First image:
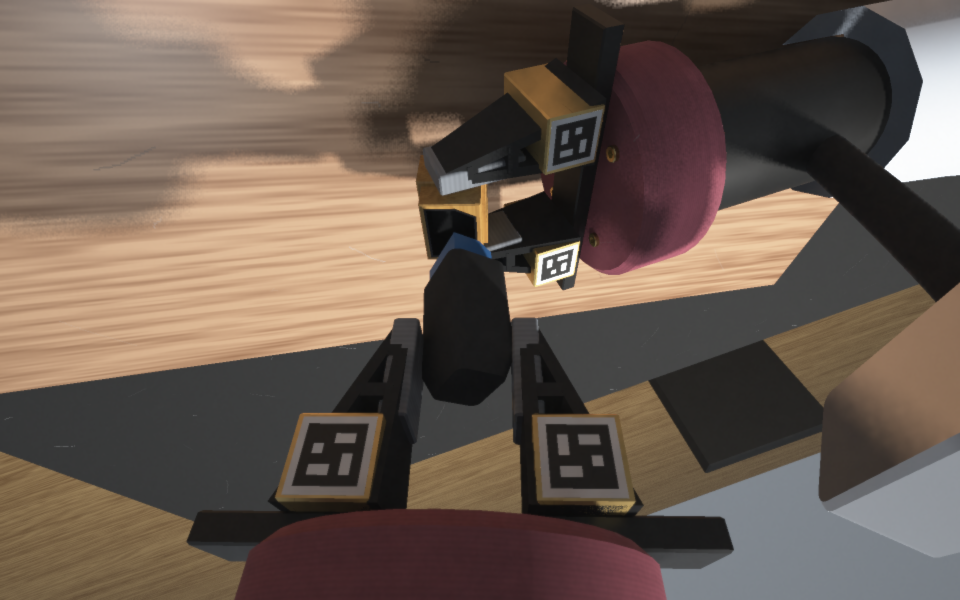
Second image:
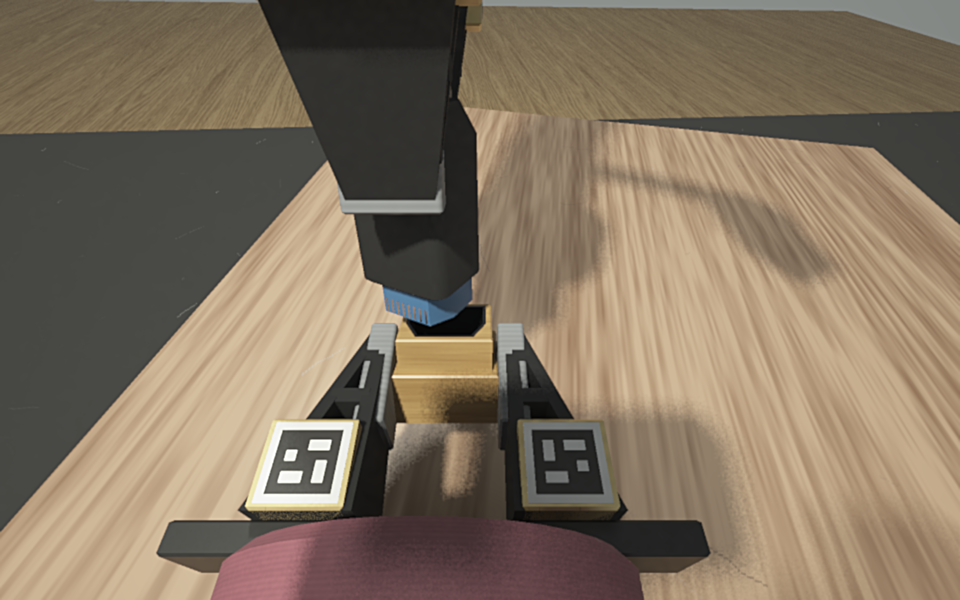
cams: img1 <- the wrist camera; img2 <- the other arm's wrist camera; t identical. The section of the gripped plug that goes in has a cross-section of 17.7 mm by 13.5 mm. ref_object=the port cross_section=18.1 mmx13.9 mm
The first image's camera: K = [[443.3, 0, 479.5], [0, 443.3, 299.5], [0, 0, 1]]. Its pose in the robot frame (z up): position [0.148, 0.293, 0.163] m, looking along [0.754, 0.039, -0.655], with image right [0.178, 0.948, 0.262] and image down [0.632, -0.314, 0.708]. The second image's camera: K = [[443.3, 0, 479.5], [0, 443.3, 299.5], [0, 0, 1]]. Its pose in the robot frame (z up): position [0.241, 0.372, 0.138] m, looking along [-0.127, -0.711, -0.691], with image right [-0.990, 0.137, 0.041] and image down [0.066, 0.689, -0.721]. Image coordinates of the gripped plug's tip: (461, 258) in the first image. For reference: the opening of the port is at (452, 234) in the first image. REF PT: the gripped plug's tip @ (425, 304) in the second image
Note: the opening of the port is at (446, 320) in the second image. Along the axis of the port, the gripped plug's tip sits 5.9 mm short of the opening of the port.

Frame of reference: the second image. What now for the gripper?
Tilt the gripped plug's tail end 5° further from the camera, pivoting on its leading end. Roll it 30° anticlockwise, as seen from its tail end. Shift the gripped plug 4.8 mm to the right and 2.3 mm further from the camera. Then push it straight in.

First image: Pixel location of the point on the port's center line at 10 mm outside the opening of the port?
(450, 257)

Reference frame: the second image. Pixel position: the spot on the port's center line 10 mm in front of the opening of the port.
(444, 283)

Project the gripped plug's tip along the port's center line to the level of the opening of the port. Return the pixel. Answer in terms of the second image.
(426, 326)

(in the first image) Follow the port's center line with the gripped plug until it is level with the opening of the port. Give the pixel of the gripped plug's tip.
(462, 245)

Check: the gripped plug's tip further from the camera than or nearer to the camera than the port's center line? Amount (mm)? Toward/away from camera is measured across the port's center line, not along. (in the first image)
4.1 mm further
